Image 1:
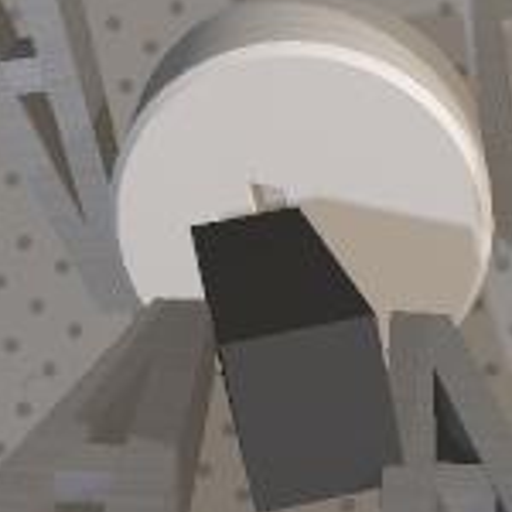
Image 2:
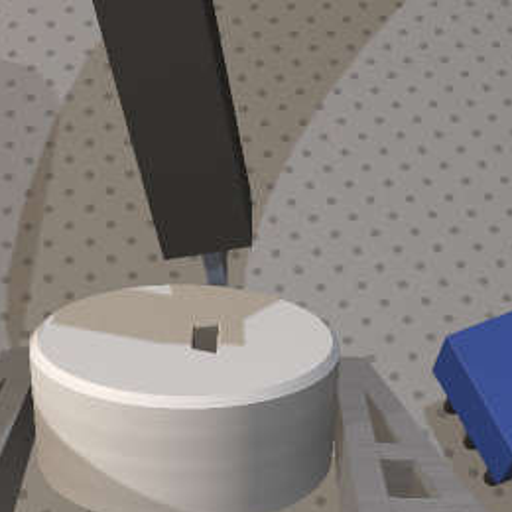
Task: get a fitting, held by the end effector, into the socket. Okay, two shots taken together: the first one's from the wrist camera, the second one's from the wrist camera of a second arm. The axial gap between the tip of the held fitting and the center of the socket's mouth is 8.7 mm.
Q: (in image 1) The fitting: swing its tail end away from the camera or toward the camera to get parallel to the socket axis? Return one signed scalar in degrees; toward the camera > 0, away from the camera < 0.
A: -18
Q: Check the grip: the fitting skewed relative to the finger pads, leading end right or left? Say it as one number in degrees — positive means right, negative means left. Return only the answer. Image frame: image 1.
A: -8
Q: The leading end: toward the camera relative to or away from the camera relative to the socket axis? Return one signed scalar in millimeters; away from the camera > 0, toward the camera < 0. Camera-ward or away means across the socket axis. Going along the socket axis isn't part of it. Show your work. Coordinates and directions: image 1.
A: Image 1: leading end at (252, 266), socket at (274, 226)
Image 2: leading end at (218, 268), socket at (205, 337)
Let g be the gap along the axis, d the offset away from image 1's camera, and s the offset to the right in image 1
s ≈ -1.4 mm
In image 1 it looks 4.1 mm out along the axis: 0.42 g + 0.91 d + 0.01 s = 4.1
In image 2 it looks 8.0 mm out along the axis: 0.93 g + 0.34 d + 0.15 s = 8.0
Solving: g = 8.6 mm, d = 0.5 mm
=> 0.5
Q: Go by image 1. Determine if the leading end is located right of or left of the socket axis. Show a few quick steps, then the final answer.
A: Leading end at (252, 266), socket at (274, 226)
Gap along the axis ≈ 8.7 mm
Pushed straight in, it lands at (259, 228)
Its miss has a component of 14.2 px left
Scale that way ≈ 10.28 px/mm
Offset = 14.2 / 10.28 = 1.4 mm
=> Left
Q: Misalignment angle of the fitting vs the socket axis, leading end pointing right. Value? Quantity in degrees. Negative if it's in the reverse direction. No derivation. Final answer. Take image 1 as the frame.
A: -6
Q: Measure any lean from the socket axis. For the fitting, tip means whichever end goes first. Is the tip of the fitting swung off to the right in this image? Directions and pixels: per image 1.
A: No.
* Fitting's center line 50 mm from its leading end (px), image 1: (301, 382)
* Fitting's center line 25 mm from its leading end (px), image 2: (170, 60)
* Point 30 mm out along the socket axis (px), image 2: (208, 77)
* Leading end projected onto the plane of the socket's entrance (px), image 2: (217, 338)
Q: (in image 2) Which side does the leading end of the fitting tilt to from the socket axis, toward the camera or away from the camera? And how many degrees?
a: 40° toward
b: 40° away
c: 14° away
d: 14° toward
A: c
